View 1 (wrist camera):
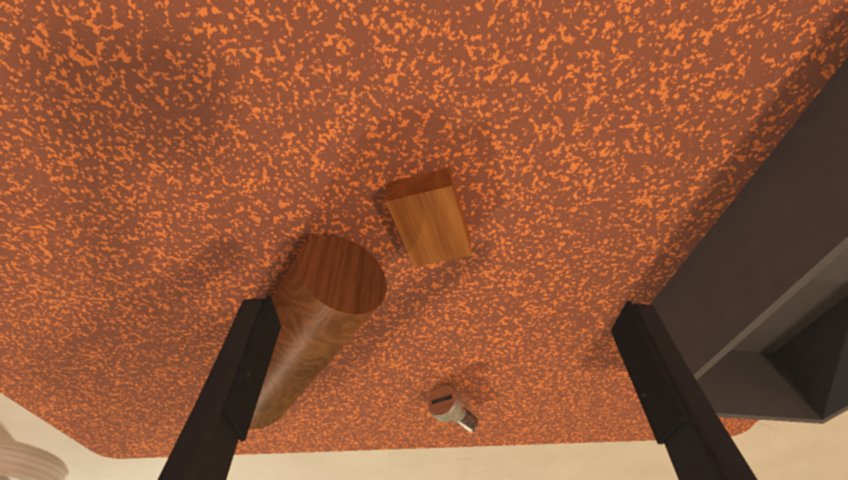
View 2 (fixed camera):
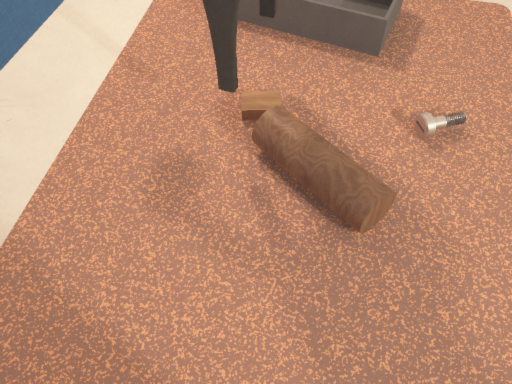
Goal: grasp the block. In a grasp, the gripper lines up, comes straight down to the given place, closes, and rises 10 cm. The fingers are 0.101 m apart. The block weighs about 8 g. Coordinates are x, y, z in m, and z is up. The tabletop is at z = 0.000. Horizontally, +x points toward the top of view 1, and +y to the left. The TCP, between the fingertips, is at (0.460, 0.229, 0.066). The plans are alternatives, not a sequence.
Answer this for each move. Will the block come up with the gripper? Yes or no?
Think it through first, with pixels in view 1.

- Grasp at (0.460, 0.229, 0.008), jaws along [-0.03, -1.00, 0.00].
Open fingertips: (315, 195) and (566, 200)
Their height above the table: 0.008 m
Way in: clear.
The fingers overlap it by 0.005 m from their tips.
Width at the pads: 0.027 m
Once gripped, the pads press on it about 5° from head-on.
Weight: about 8 g
Center of mass: (431, 219), 0.013 m horizontally from the middle of where it's gripped
The pads can hold that.
Answer: Yes

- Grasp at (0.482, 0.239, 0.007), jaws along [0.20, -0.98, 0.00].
Open fingertips: (286, 171) and (556, 121)
Their height above the table: 0.007 m
Way in: clear.
Between the pads: nothing. They close 0.008 m to the side of it.
Answer: No

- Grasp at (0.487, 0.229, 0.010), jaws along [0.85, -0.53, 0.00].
Open fingertips: (377, 232) and (541, 3)
Their height above the table: 0.010 m
Way in: clear.
The fingers overlap it by 0.004 m from their tips.
They only catch its edge, so the first finger pushes it aside.
Answer: No
